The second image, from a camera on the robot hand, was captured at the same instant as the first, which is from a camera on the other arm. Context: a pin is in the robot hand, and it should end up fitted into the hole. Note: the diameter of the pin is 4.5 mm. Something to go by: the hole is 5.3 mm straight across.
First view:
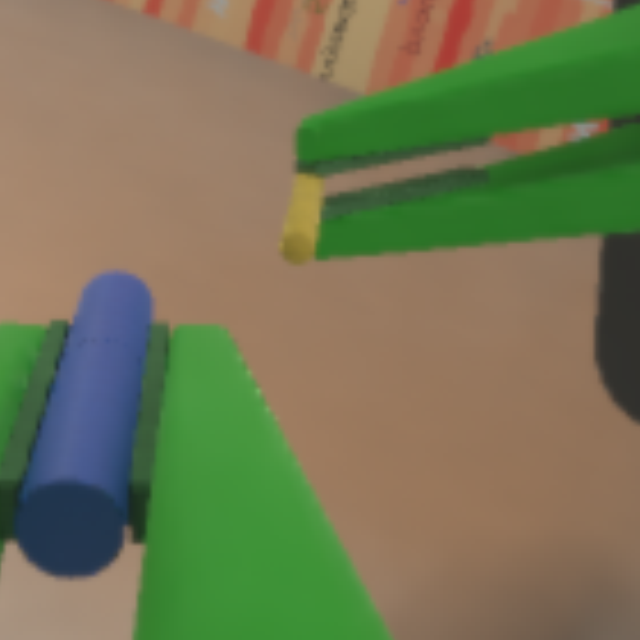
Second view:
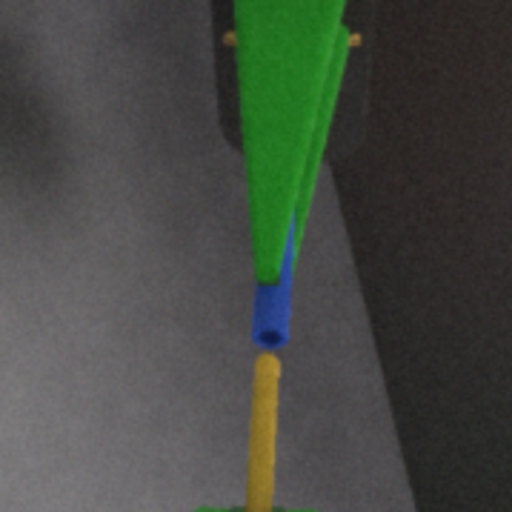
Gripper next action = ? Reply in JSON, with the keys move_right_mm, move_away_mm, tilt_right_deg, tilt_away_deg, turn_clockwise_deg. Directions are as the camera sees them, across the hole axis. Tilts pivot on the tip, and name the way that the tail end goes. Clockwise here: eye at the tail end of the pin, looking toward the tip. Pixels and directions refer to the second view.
{"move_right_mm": 0.2, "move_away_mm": 21.1, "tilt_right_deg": 0, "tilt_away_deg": 6, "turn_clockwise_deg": 0}
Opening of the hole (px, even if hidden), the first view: [116, 306]
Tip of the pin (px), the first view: [296, 251]
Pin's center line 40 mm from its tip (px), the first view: [309, 185]
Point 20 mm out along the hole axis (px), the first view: [126, 260]
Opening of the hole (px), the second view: [269, 338]
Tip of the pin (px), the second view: [267, 356]
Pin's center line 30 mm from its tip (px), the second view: [259, 488]
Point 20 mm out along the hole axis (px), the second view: [265, 415]
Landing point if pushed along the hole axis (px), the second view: [272, 276]
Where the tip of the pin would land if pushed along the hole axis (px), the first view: [306, 296]
